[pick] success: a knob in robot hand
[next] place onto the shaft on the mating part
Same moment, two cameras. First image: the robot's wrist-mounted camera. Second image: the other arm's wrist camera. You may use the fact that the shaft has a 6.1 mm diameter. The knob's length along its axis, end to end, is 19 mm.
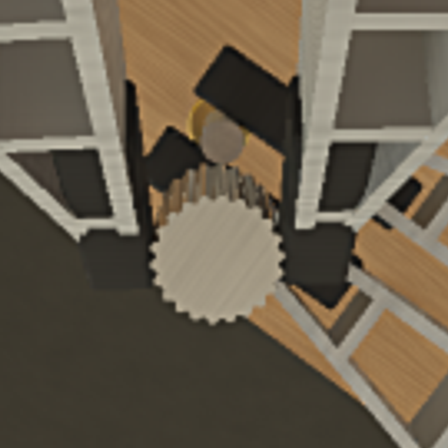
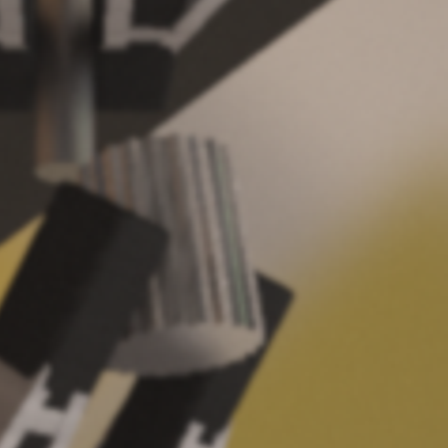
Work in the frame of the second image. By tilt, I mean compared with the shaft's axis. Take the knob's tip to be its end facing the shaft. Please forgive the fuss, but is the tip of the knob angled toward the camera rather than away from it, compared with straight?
No

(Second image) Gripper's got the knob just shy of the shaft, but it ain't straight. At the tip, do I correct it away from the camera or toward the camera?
Toward

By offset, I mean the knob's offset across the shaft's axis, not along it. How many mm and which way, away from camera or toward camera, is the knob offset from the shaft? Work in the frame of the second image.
5 mm toward the camera.

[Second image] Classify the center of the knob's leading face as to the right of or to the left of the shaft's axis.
right

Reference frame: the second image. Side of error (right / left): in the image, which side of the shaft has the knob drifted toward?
Right
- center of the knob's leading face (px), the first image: [215, 220]
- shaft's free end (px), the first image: [222, 142]
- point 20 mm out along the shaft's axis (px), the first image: [224, 151]
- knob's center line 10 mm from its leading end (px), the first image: [216, 239]
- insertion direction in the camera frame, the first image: [-0.03, -0.28, 0.96]
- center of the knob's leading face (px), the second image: [155, 170]
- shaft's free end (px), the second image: [63, 172]
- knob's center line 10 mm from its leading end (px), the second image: [168, 260]
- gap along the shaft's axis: 2 mm
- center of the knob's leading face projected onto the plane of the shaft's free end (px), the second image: [155, 154]
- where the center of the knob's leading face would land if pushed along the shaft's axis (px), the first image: [215, 219]

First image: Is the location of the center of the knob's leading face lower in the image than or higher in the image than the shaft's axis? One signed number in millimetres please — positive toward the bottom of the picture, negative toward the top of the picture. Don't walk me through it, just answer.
11

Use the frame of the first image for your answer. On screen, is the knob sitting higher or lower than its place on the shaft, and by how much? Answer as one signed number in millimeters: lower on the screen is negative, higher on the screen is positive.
-11 mm
